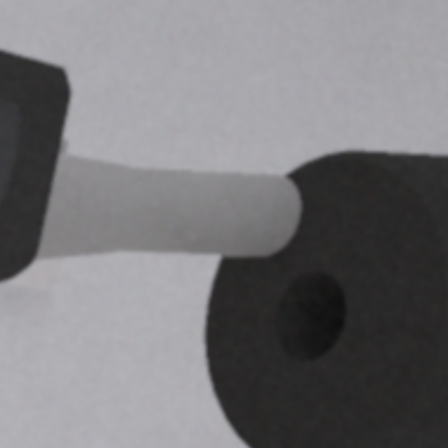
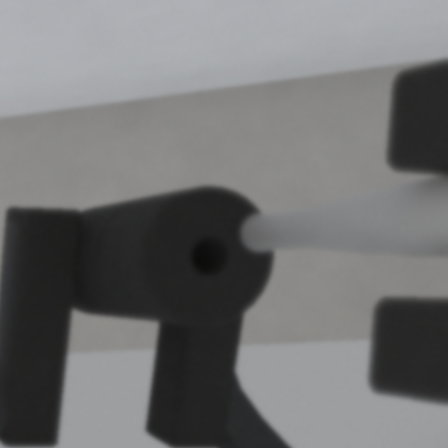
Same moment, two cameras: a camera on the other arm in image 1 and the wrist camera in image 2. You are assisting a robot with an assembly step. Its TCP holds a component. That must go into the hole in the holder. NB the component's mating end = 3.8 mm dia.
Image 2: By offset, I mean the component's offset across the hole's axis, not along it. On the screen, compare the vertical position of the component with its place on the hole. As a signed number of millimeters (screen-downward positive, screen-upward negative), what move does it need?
+2 mm

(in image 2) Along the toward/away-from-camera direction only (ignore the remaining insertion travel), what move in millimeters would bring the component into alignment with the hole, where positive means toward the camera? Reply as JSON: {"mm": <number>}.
{"mm": 5}
